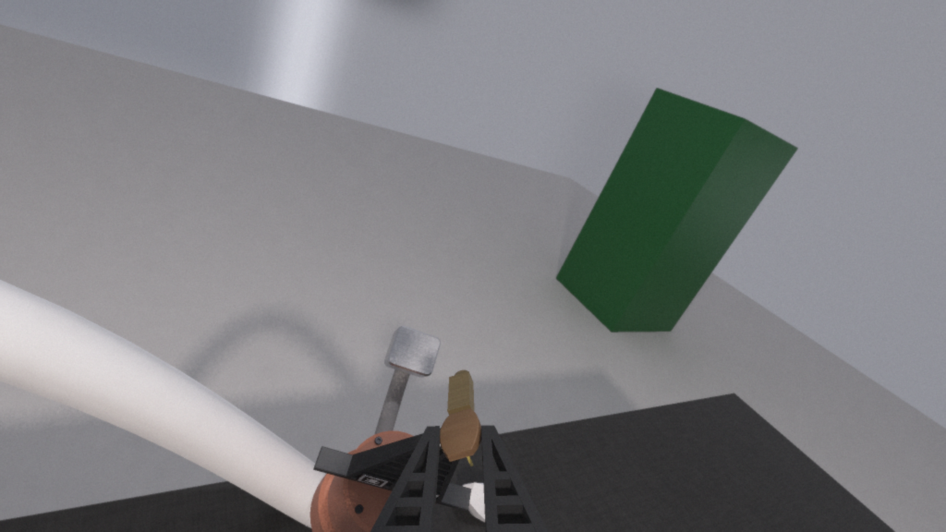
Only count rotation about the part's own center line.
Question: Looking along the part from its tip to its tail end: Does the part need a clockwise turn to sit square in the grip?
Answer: No
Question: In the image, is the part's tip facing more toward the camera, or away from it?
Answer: Away
